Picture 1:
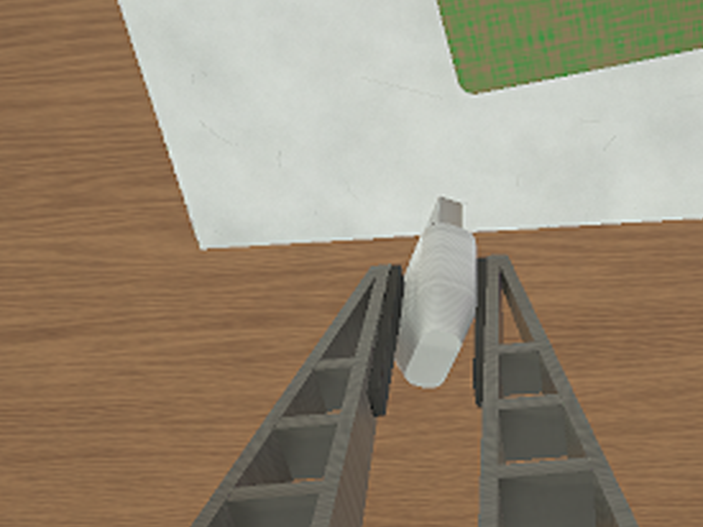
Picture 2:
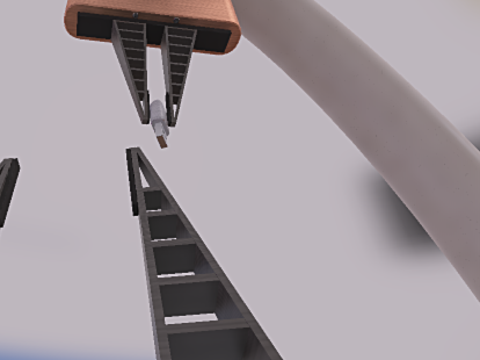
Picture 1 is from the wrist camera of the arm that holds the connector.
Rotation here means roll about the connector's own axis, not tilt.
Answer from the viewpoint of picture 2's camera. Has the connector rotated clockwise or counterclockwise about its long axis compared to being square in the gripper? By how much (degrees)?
28° counterclockwise

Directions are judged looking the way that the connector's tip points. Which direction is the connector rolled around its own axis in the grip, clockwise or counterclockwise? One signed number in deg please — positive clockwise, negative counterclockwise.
28

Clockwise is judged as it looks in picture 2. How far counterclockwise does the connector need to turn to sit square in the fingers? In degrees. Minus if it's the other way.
-28

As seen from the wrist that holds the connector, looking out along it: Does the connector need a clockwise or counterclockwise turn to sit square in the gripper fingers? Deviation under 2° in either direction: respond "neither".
Counterclockwise
